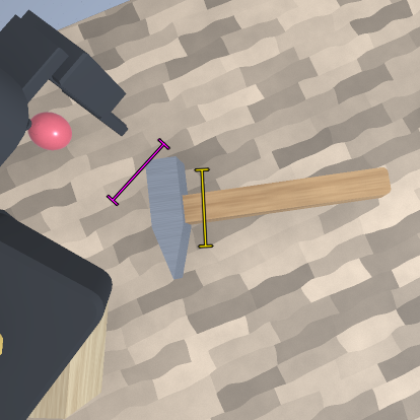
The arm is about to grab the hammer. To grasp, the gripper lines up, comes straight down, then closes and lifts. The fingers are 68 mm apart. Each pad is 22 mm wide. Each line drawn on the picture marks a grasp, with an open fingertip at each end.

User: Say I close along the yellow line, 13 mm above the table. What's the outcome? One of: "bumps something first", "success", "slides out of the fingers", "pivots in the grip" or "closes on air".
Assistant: success
